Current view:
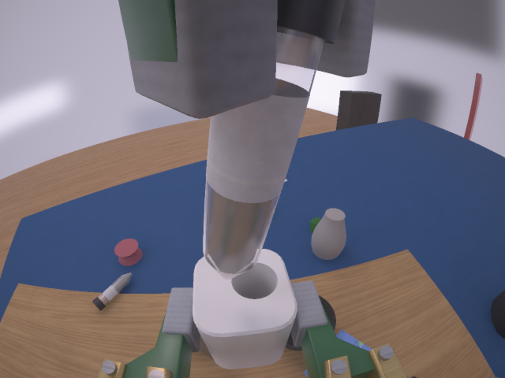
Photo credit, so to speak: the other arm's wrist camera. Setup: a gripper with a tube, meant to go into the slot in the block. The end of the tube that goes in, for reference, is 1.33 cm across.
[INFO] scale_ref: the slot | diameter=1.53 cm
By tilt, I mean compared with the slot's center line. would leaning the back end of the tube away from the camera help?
yes

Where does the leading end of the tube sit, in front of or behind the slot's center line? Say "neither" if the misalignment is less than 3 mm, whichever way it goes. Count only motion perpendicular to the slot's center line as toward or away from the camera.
In front

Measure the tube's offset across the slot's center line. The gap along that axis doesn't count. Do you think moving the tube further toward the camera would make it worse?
Yes

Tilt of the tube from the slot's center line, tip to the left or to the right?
Left

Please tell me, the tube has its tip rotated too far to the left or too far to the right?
Too far to the left.

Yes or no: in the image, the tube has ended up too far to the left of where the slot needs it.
Yes

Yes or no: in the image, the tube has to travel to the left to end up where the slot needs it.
No

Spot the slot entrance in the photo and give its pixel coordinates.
(254, 279)

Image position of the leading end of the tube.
(226, 274)

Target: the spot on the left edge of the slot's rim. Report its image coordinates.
(231, 281)

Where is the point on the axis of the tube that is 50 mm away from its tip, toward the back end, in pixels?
(264, 77)

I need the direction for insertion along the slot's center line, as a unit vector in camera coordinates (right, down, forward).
[0.00, 0.85, 0.52]

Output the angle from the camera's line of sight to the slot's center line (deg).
36°

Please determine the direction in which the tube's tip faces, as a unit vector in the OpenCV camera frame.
[-0.17, 0.78, 0.60]

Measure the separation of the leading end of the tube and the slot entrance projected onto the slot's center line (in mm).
11.8 mm

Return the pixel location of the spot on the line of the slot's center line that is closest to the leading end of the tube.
(254, 256)

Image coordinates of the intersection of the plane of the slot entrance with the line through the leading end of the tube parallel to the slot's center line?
(230, 296)
